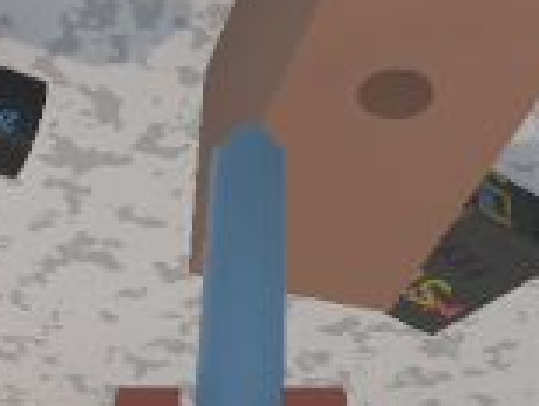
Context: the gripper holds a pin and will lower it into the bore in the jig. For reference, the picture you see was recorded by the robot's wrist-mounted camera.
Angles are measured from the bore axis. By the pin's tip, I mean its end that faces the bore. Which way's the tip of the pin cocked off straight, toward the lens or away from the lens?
Away

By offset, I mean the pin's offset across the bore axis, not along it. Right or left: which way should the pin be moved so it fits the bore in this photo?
right

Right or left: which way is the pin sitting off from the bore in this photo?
left

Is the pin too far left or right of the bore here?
left
